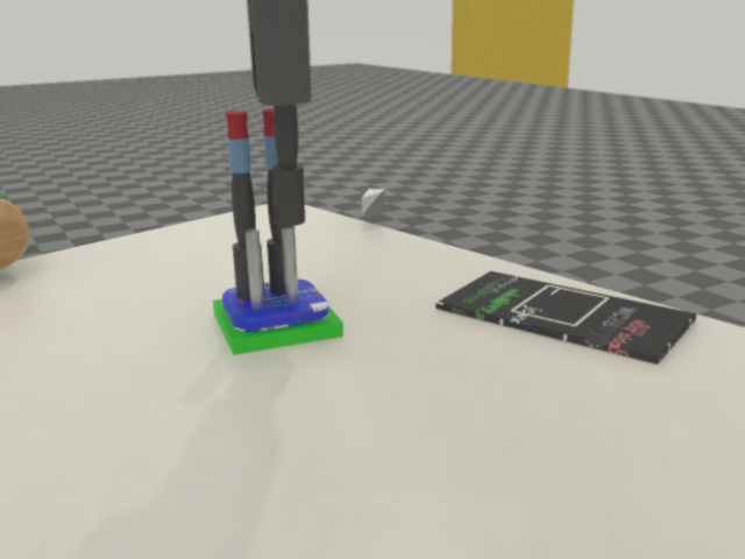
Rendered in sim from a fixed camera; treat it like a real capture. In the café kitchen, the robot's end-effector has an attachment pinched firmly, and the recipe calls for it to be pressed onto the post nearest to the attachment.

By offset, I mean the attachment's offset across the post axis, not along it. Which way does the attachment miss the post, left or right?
right
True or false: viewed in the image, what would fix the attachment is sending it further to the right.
False
